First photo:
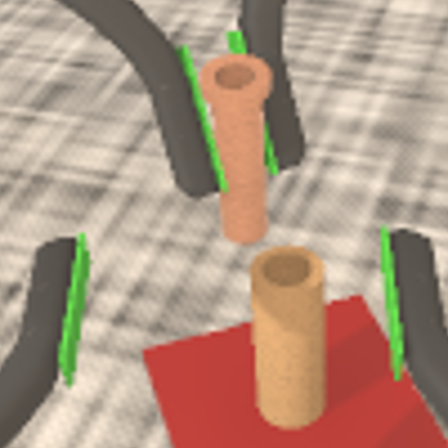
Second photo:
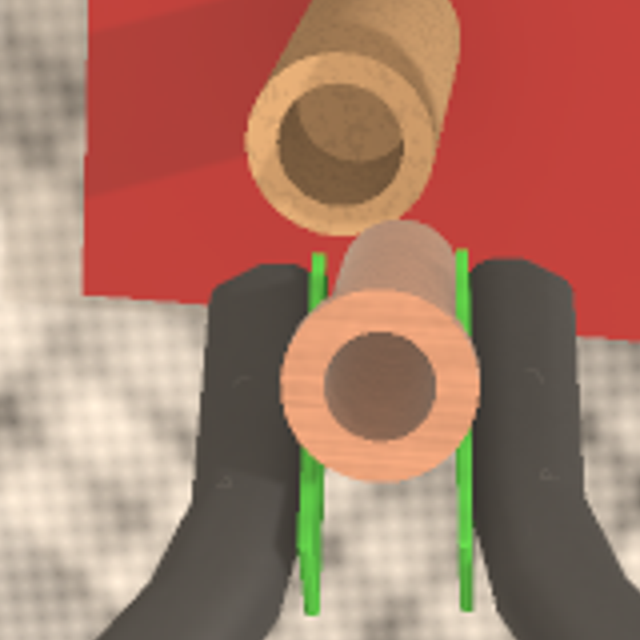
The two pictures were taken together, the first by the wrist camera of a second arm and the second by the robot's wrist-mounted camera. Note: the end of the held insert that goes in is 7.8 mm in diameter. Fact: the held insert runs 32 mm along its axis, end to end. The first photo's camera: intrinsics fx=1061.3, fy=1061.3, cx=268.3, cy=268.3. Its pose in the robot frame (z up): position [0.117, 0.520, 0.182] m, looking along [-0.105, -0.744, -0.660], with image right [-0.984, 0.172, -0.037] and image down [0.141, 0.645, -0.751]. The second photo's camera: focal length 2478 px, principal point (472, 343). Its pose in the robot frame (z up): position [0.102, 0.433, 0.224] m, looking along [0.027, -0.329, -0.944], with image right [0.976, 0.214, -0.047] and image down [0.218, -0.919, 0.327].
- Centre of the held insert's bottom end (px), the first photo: (244, 227)
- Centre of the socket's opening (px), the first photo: (286, 269)
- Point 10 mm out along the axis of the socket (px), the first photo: (285, 222)
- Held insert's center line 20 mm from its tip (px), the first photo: (239, 138)
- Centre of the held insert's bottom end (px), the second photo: (400, 277)
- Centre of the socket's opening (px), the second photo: (340, 145)
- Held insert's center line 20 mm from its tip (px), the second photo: (388, 340)
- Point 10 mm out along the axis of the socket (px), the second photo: (324, 185)
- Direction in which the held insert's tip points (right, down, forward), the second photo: [0.00, -0.21, 0.98]
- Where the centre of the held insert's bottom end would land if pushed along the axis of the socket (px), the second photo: (405, 256)
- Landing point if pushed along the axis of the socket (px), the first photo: (246, 249)

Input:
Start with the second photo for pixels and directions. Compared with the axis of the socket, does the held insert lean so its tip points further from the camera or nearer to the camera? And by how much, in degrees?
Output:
8° further

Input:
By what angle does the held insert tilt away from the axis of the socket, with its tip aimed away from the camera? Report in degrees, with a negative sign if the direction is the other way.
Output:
8

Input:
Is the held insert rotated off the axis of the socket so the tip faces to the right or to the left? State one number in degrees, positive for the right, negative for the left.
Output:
0

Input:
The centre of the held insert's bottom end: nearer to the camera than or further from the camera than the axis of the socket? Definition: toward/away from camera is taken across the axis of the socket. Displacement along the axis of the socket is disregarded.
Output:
Further

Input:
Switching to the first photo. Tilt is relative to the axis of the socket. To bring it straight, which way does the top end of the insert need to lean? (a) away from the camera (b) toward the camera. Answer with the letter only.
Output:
a

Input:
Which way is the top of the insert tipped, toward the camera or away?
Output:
toward
